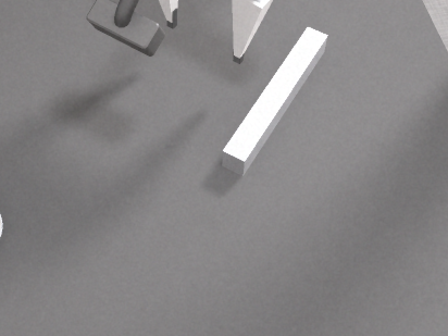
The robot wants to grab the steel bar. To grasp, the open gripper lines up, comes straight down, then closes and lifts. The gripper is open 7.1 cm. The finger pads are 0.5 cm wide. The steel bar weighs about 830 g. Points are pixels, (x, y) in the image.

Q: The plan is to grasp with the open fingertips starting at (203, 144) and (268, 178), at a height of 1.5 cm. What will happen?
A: It swings in the fingers, since they grip too far from its center of mass.
